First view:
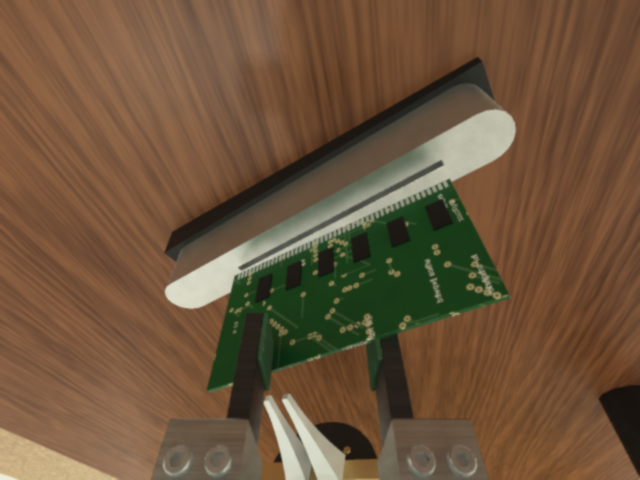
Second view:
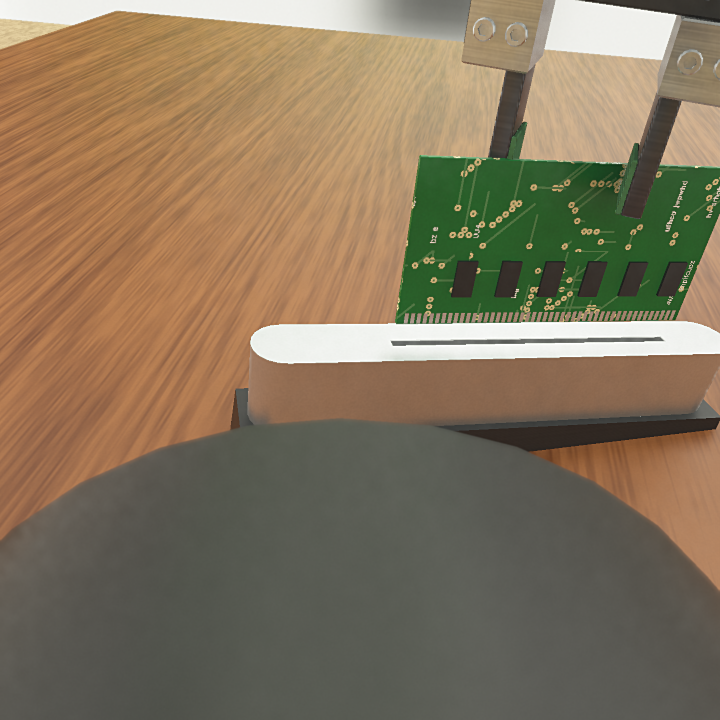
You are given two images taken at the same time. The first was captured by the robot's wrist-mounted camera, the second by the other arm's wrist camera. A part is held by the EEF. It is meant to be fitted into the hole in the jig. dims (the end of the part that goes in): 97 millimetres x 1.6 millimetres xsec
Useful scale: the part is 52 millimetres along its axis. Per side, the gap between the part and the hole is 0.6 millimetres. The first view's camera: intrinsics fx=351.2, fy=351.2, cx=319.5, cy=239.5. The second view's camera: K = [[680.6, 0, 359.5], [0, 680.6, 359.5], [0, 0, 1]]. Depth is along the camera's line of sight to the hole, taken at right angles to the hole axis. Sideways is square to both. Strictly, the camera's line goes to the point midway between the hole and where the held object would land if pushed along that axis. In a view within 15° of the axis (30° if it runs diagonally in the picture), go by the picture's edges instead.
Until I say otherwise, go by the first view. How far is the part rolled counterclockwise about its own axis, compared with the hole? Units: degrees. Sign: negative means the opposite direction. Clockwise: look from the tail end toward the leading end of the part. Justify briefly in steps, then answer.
Across its leading end, its midline runs from (240, 274) to (443, 183)
Matched to the hole, that would run from (242, 276) to (441, 179)
So it's rolled about 2° clockwise
=> -2
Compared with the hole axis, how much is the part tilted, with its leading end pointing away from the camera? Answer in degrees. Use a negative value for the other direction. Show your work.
If it were straight, the part would be seen about 41° from end-on
It's seen about 41° from end-on
Its tail end leans 41 - 41 = 0°
=> 0
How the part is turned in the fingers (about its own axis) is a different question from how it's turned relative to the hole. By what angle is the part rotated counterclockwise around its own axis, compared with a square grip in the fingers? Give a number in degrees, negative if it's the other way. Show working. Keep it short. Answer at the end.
Across its leading end, its midline runs from (240, 274) to (443, 183)
Square in the fingers, that would run from (214, 233) to (445, 233)
So it's rolled about 31° counterclockwise
=> 31
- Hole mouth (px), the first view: (329, 222)
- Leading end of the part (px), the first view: (330, 233)
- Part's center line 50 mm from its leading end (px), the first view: (334, 345)
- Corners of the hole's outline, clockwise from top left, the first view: (239, 266), (437, 162), (440, 167), (243, 269)
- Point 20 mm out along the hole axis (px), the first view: (332, 255)
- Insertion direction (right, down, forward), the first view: [-0.03, -0.66, 0.75]
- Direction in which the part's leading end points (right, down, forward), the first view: [0.00, -0.67, 0.75]
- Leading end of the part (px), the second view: (540, 321)
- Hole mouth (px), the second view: (534, 340)
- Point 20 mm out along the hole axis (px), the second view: (552, 287)
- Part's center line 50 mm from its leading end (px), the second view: (584, 169)
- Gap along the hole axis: 7.4 mm
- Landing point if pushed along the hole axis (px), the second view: (534, 340)
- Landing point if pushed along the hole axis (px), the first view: (329, 222)
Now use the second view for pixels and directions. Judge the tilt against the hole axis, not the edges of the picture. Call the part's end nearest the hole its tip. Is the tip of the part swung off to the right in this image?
Yes.
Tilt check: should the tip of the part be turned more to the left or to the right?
left
